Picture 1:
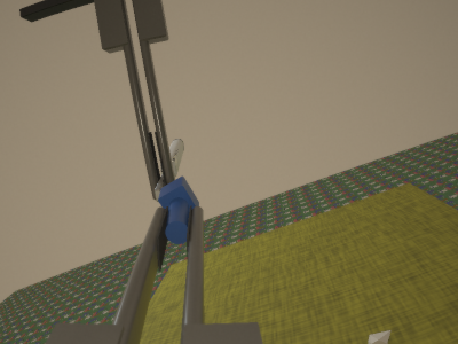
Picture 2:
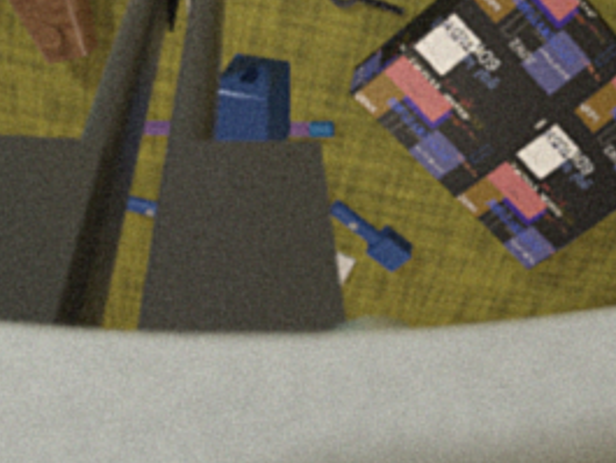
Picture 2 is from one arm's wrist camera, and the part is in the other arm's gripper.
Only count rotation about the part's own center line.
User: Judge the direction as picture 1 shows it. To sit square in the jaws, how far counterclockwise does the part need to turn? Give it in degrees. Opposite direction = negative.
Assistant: -28
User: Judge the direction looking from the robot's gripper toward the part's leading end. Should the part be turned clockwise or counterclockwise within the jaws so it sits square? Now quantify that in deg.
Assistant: 28 deg clockwise
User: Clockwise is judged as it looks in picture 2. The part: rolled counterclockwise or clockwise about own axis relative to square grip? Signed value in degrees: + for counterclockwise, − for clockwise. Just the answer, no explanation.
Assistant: -28
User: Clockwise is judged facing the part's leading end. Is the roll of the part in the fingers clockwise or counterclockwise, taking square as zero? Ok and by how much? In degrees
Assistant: 28 deg clockwise
